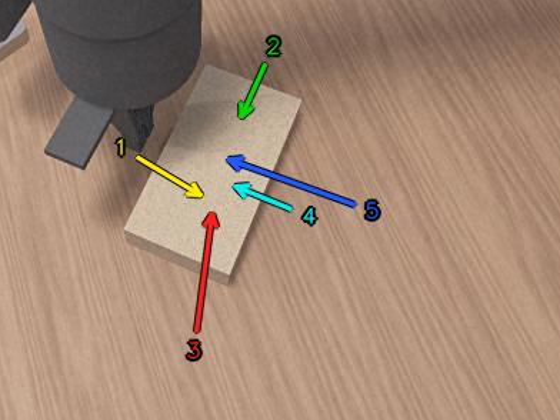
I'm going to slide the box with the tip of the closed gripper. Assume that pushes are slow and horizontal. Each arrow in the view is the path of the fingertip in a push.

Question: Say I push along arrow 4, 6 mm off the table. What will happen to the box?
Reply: It slides along with almost no turn.
